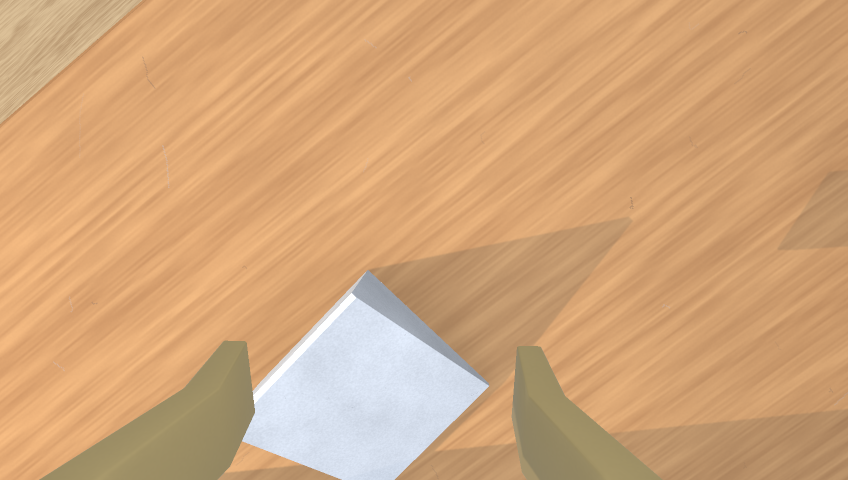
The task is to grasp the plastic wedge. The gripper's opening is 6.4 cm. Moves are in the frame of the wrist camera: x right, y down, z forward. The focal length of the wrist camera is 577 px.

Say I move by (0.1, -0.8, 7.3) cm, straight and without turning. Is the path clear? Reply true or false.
false
